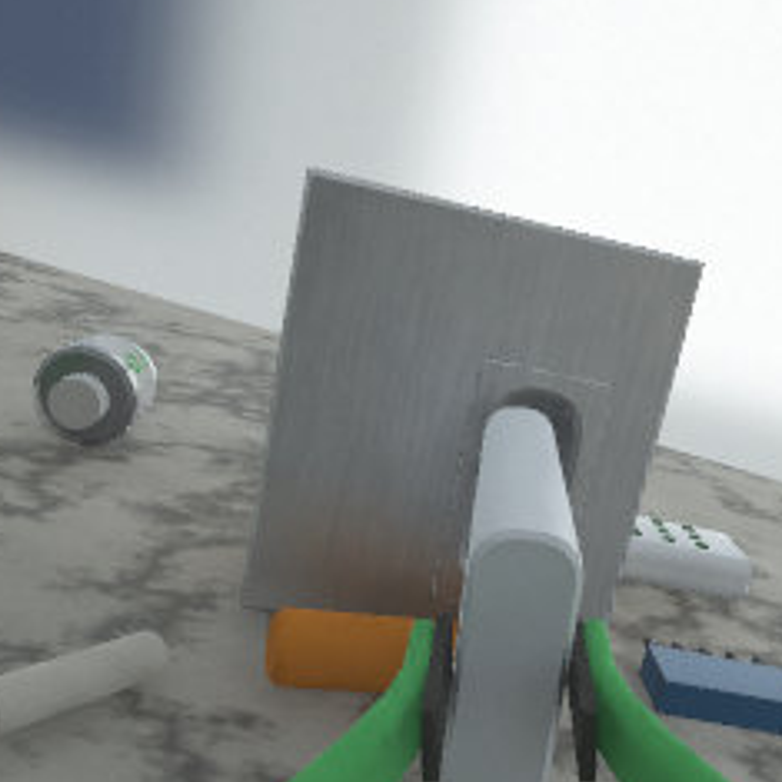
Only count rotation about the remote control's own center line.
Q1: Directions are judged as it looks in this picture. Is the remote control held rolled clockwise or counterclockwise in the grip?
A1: clockwise
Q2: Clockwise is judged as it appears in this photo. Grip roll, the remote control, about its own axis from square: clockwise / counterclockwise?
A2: clockwise
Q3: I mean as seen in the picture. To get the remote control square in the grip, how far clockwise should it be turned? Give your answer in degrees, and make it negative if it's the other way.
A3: -8.3
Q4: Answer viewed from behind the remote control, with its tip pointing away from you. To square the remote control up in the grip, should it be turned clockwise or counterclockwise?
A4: counterclockwise
